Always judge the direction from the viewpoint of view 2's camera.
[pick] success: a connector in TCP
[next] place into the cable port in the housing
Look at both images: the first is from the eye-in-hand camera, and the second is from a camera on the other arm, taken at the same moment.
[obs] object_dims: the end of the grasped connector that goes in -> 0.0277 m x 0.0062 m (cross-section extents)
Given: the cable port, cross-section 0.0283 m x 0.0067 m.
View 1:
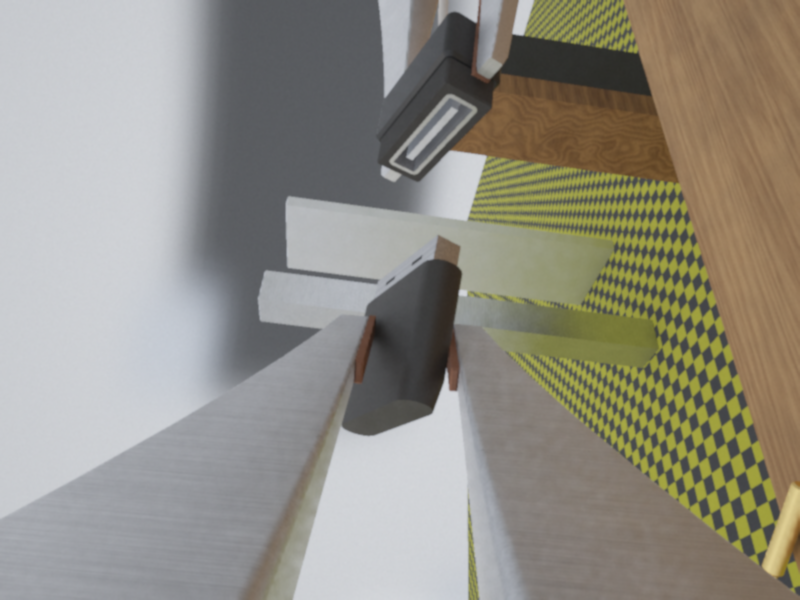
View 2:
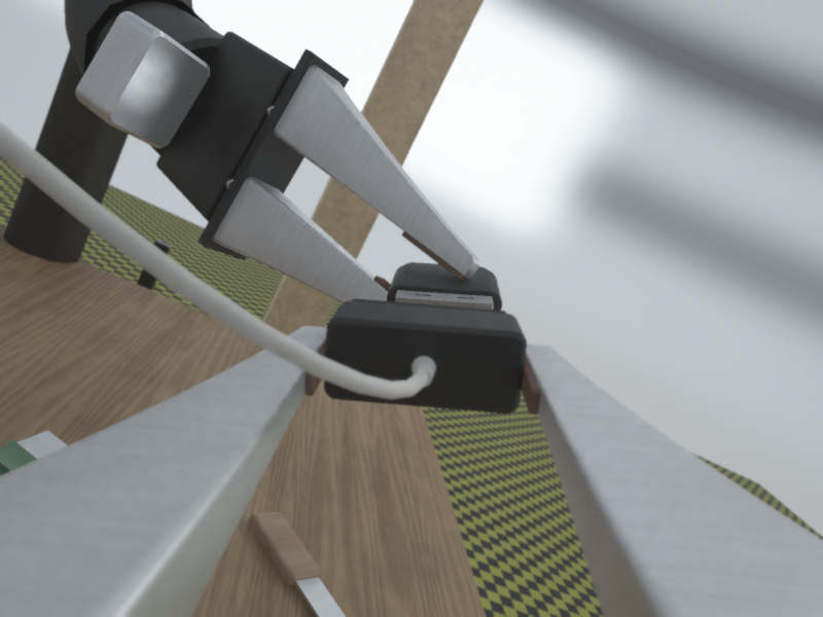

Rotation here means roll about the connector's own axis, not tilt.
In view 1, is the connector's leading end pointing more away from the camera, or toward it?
Away
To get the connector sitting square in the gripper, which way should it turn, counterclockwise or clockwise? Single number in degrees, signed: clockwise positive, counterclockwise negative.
+29
